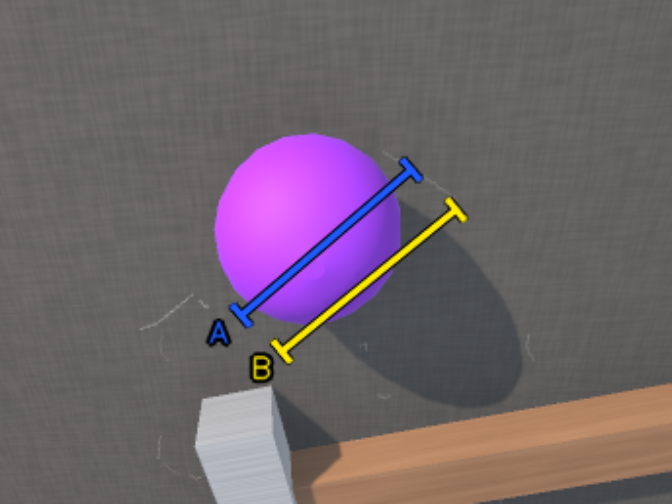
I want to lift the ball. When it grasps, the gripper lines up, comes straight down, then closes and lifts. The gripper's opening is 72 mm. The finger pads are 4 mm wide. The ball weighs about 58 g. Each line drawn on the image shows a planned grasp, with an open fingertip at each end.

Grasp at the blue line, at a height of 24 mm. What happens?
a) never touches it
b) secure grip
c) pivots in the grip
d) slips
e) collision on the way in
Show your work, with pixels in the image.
Open fingertips: (241, 315) and (411, 169)
Way in: clear.
The fingers overlap it by 32 mm from their tips.
Width at the pads: 55 mm
Once gripped, the pads press on it about 20° from head-on.
Weight: about 58 g
Center of mass: (307, 232), 8 mm horizontally from the middle of where it's gripped
The pads can hold that.
Answer: b
